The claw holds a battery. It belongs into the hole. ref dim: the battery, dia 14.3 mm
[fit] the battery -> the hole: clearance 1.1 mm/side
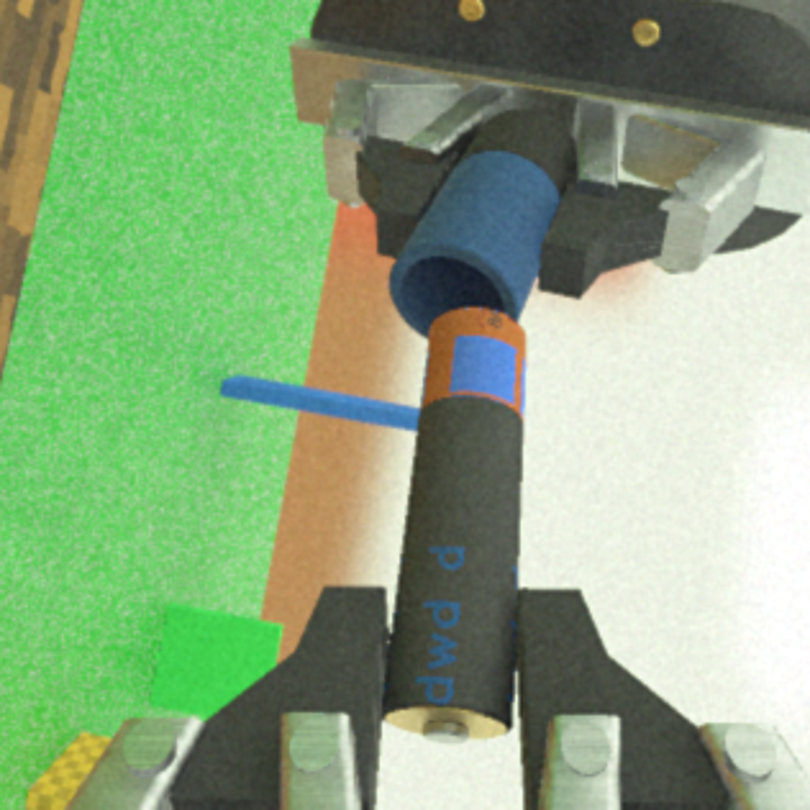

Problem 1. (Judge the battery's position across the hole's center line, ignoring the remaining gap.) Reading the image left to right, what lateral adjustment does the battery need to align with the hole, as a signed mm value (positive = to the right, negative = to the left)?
-5.8 mm
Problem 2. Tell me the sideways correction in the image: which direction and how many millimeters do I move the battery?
Left, 5.8 mm
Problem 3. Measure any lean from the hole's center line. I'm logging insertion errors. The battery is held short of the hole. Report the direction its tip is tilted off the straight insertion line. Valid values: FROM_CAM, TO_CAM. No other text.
TO_CAM
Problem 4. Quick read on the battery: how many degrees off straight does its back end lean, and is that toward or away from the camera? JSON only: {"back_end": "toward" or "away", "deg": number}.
{"back_end": "away", "deg": 7}
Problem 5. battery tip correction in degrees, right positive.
17
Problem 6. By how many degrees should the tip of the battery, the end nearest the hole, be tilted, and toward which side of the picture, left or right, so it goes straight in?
17° to the right
